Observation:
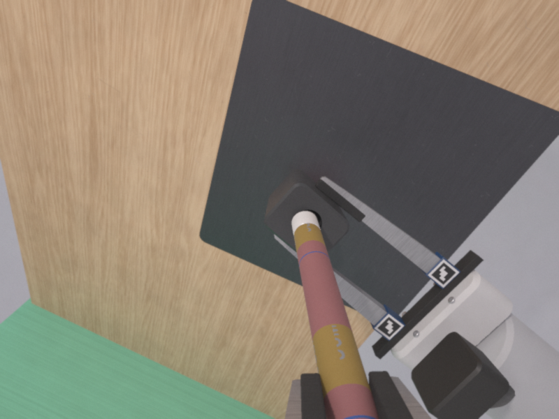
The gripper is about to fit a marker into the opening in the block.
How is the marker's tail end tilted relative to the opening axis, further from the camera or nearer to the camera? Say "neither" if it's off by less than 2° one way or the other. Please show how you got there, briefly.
If it were straight, the marker would be seen about 17° from end-on
It's seen about 30° from end-on
Its tail end leans 30 - 17 = 13° further from the camera, so its leading end points nearer to the camera
Final answer: further
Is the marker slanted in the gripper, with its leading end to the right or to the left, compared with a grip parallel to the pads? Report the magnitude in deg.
left, 4°
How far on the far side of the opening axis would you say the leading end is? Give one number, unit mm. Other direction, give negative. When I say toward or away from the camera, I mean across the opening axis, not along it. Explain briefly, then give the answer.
Leading end at [304, 221], opening at [308, 223]
Gap along the axis ≈ 2.8 mm
Pushed straight in, it lands at [304, 220]
Its miss has a component of 3.5 px nearer to the camera
Scale that way ≈ 1.63 px/mm
Offset = 3.5 / 1.63 = 2.1 mm
Final answer: -2.1
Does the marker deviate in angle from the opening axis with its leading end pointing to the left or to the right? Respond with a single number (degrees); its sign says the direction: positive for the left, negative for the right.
2
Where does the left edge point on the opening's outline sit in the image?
[294, 225]
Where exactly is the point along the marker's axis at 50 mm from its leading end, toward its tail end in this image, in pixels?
[317, 276]
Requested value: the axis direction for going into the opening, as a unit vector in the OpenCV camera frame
[0.02, -0.26, 0.97]
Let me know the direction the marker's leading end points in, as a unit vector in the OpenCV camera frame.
[-0.06, -0.46, 0.89]
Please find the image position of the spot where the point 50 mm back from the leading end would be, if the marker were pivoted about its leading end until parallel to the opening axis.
[310, 254]
